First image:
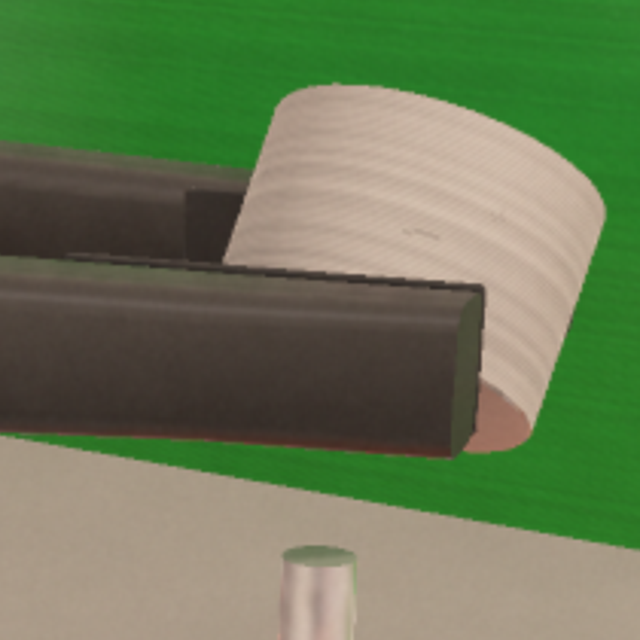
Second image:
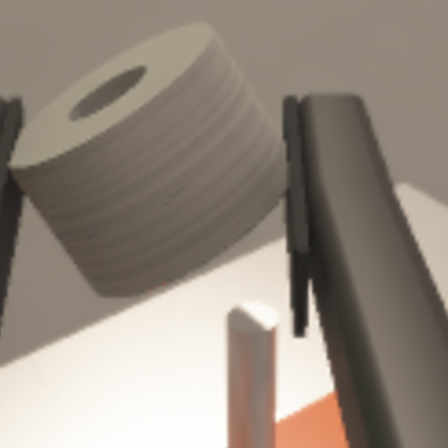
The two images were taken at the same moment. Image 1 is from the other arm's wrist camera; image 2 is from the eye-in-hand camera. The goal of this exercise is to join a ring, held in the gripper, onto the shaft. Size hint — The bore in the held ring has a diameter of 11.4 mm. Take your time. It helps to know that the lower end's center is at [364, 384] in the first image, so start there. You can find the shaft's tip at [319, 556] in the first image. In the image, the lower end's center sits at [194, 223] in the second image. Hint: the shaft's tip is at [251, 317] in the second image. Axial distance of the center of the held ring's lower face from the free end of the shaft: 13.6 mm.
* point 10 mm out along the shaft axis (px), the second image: [252, 253]

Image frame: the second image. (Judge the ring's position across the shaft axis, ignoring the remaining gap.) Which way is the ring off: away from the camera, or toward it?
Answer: away

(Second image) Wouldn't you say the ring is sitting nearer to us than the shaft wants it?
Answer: No

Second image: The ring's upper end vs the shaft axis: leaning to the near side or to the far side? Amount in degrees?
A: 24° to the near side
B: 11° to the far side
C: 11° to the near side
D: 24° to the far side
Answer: B
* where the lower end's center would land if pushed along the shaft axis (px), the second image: [195, 311]
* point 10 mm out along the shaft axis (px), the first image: [325, 443]
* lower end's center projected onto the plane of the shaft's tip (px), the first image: [356, 536]
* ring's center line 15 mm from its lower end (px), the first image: [419, 223]
